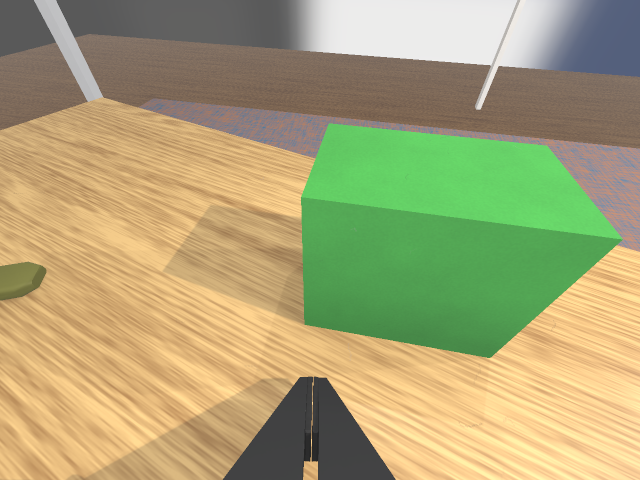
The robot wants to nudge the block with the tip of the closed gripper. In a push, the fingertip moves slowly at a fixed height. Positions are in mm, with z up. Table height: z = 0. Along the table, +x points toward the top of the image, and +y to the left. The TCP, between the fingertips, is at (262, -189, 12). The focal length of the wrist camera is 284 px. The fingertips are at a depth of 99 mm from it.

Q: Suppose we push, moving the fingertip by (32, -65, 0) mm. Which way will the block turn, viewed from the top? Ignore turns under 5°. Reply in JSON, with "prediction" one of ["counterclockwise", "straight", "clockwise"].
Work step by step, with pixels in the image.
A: The push goes from (312, 388) to (464, 310).
In the image, it goes mostly right.
The center of mass is at (412, 245). Projected to the push's height, it's at (399, 280).
The push's line passes below the center of mass.
Pushing right, below the center of mass, turns it counterclockwise.
Answer: {"prediction": "counterclockwise"}

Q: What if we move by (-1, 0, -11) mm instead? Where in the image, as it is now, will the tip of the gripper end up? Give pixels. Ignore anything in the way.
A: (312, 401)

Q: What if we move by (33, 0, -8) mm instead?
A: (314, 314)

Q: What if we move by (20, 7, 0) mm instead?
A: (295, 335)

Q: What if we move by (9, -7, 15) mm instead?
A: (333, 345)

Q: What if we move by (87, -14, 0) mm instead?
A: (339, 223)
